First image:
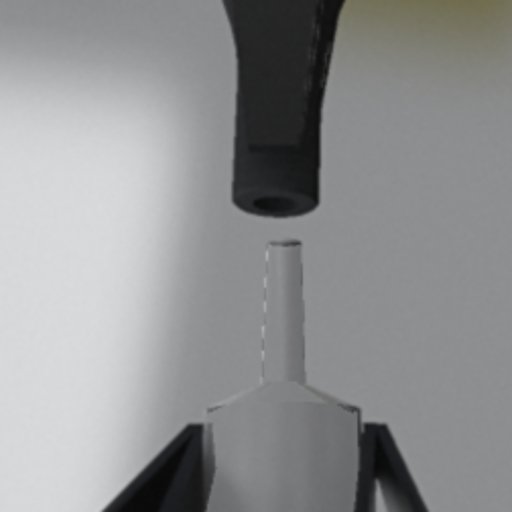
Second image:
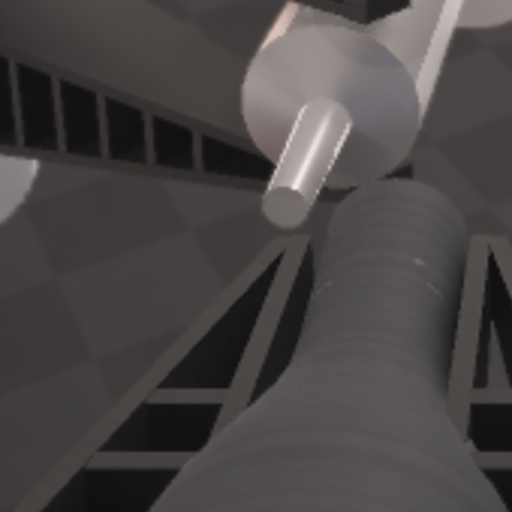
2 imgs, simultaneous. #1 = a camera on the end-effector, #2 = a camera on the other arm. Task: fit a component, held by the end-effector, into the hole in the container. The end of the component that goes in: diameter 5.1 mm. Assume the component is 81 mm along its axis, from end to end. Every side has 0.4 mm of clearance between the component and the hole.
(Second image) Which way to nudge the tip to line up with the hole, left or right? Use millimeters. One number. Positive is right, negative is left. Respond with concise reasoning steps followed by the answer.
Tip at (285, 207), hole at (398, 237)
Gap along the axis ≈ 8.7 mm
Pushed straight in, it lands at (267, 260)
Its miss has a component of 121.0 px left
Scale that way ≈ 12.18 px/mm
Offset = 121.0 / 12.18 = 9.9 mm
Answer: 9.9
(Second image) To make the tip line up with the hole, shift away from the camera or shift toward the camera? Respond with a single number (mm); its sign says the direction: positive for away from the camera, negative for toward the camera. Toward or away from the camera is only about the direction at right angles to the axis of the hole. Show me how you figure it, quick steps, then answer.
The second image: tip at (285, 207), hole at (398, 237)
The first image: tip at (284, 242), hole at (275, 204)
Let g be the gap along the axis, d the offset away from the second image's camera, and s the offset to the right in the second image
s ≈ -9.9 mm
In the second image it looks 0.8 mm out along the axis: 0.53 g - 0.85 d - 0.06 s = 0.8
In the first image it looks 4.4 mm out along the axis: 0.94 g - 0.12 d + 0.32 s = 4.4
Solving: g = 8.7 mm, d = 5.2 mm
Answer: -5.2
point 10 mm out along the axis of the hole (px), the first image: (273, 278)
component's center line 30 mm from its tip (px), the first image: (282, 500)
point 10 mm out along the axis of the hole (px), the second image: (410, 177)
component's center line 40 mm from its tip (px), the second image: (367, 29)
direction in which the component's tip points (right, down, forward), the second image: [-0.06, 0.37, -0.93]
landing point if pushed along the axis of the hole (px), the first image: (286, 173)
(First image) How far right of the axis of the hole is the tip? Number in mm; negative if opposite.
1.2
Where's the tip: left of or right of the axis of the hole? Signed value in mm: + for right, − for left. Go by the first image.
1.2
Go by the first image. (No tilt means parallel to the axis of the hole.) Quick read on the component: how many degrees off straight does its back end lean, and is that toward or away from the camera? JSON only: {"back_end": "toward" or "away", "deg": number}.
{"back_end": "away", "deg": 3}
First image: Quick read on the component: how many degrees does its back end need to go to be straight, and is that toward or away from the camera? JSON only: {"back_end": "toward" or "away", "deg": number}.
{"back_end": "toward", "deg": 3}
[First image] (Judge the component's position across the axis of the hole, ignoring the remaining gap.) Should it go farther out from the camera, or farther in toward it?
Farther out from the camera, 11.1 mm.
